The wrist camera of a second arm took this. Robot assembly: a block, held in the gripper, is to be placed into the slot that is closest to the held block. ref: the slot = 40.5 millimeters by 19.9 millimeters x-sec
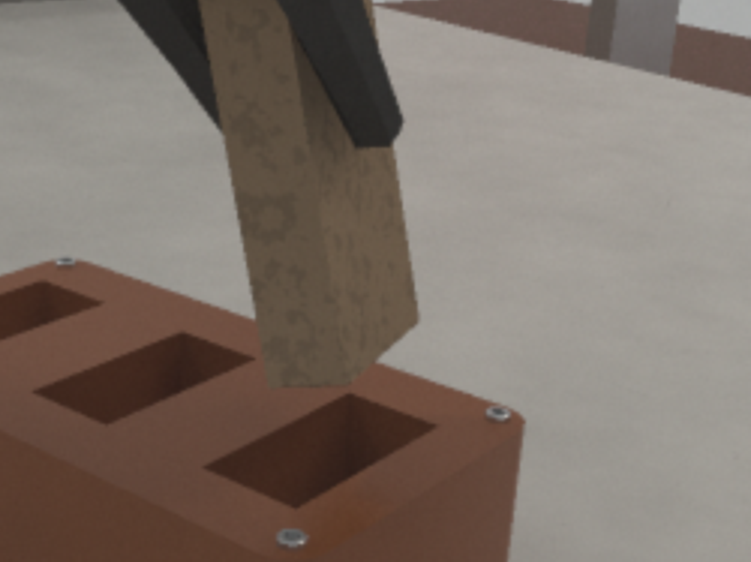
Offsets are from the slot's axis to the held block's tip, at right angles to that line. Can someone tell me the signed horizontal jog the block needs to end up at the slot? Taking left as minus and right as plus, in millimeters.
-3.0 mm

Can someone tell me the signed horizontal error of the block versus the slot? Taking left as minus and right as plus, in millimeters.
+3.0 mm

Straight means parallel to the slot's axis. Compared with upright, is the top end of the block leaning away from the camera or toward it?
away

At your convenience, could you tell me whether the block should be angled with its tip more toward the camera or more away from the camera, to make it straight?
Away

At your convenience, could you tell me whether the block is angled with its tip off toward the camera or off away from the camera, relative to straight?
Toward

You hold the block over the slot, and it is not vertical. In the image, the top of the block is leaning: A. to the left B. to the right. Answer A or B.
A
